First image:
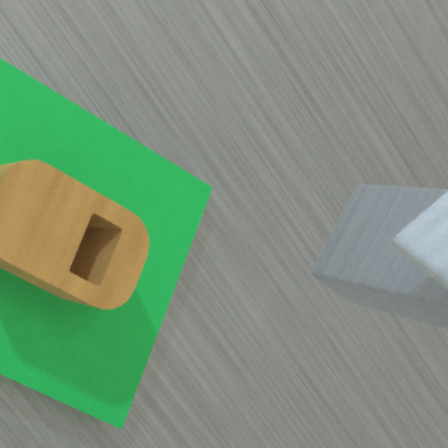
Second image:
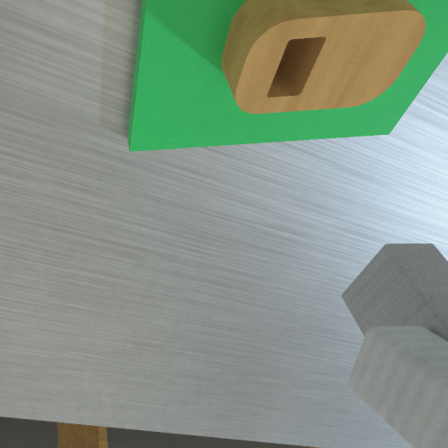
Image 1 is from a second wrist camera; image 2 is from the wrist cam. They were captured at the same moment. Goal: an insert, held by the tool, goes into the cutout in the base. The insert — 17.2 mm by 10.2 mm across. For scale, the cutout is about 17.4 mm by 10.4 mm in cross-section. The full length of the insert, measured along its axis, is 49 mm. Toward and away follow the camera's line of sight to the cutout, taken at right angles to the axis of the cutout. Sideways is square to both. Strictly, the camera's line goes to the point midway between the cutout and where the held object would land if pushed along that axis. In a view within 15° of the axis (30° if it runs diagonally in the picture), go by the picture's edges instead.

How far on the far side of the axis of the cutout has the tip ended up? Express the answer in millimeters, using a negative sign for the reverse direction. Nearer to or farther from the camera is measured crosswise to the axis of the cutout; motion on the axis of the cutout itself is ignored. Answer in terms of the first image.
2.9
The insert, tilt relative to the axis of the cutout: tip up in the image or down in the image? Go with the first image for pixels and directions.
Up
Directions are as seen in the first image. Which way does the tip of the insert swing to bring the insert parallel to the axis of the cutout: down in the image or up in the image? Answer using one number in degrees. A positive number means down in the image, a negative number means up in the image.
6
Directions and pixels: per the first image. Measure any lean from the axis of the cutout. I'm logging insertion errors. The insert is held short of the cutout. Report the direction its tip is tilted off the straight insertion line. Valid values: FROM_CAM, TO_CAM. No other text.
FROM_CAM
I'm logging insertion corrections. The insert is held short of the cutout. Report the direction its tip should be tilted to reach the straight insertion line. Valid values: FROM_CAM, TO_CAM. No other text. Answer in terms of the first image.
TO_CAM
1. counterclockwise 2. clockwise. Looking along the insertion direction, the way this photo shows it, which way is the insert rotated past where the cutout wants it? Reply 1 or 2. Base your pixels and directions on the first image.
2
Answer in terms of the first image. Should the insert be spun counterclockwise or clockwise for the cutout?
Counterclockwise
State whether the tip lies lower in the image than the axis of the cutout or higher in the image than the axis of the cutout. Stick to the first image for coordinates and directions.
Higher
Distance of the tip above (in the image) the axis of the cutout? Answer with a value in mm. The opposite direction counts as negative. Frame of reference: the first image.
5.1
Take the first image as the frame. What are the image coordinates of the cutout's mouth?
[96, 249]
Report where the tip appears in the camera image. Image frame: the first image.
[353, 243]
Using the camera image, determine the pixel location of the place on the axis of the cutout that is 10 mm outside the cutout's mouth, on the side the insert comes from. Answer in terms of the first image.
[118, 252]
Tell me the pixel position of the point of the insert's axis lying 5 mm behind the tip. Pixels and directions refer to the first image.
[382, 248]
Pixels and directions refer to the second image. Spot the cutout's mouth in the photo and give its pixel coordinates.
[294, 68]
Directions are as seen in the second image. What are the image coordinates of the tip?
[383, 271]
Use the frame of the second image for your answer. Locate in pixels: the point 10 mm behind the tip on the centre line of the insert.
[408, 306]
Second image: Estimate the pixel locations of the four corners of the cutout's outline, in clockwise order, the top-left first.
[288, 39], [327, 36], [300, 95], [266, 97]
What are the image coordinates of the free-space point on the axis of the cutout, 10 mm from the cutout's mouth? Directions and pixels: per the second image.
[306, 88]
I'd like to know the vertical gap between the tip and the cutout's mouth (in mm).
70.1 mm
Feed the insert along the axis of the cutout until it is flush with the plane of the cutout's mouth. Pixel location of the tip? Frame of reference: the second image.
[283, 88]
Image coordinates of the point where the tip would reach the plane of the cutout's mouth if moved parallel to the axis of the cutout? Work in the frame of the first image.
[106, 231]
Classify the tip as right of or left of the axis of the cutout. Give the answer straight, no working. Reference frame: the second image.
Left
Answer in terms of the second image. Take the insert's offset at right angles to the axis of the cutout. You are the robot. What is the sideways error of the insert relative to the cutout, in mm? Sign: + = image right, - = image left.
-4.5 mm
